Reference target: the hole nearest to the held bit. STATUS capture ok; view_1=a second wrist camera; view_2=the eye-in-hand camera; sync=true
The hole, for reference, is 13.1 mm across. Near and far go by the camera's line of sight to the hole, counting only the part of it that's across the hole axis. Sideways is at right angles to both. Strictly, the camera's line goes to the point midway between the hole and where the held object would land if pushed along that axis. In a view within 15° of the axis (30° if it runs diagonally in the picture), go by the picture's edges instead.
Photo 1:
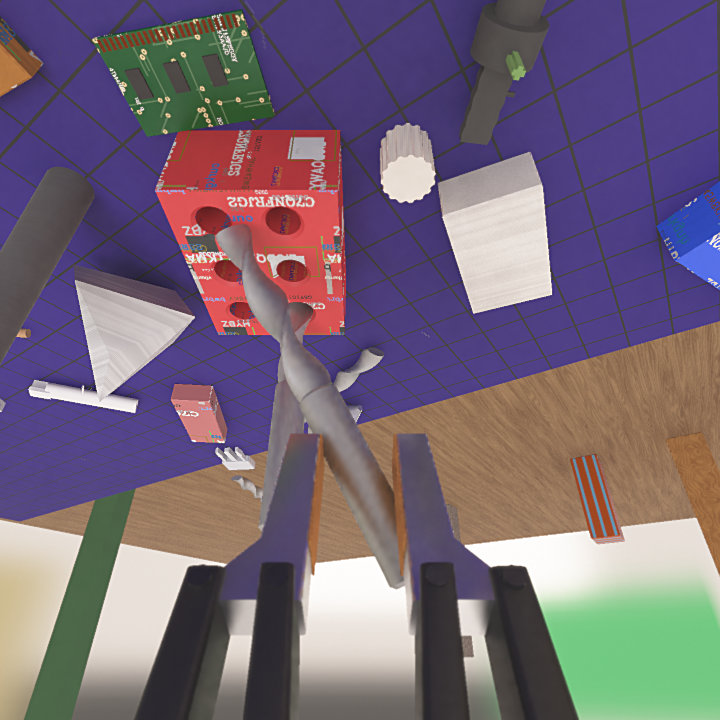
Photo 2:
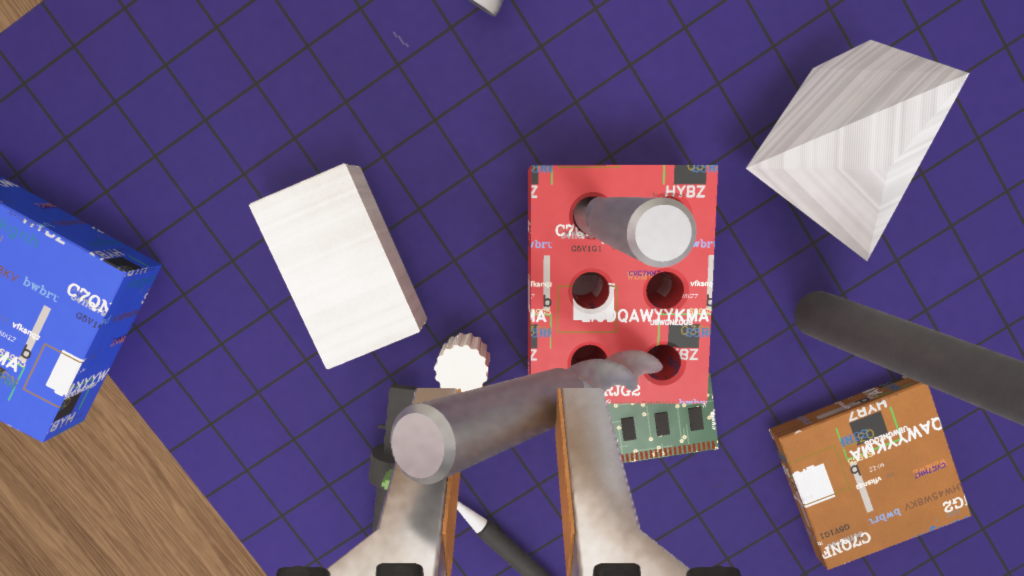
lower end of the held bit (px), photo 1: (232, 231)
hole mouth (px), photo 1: (212, 223)
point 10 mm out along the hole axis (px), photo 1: (207, 242)
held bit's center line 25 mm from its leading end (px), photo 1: (258, 283)
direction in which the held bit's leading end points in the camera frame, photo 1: [-0.47, -0.81, 0.36]
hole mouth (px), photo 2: (663, 363)
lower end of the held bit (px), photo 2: (644, 364)
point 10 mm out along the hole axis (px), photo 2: (670, 371)
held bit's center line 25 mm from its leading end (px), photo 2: (621, 372)
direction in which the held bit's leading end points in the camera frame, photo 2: [0.47, 0.01, 0.88]
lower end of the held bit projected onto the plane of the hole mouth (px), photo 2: (642, 361)
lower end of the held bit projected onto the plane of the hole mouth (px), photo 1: (233, 225)

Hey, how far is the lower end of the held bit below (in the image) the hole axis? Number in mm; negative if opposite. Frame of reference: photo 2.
-0.6

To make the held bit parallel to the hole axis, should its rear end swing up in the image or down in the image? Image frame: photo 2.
down

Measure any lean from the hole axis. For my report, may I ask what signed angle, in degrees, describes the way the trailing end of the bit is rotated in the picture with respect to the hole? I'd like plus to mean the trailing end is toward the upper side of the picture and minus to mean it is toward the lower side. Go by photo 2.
+8.2°

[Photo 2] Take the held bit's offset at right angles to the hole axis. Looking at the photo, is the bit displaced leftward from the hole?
Yes

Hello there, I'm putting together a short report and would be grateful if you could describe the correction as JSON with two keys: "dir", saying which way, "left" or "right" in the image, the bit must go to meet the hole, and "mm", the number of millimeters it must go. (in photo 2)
{"dir": "right", "mm": 7.5}

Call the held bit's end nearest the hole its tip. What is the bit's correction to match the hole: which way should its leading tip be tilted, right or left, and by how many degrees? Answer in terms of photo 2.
Left, 28.1 degrees
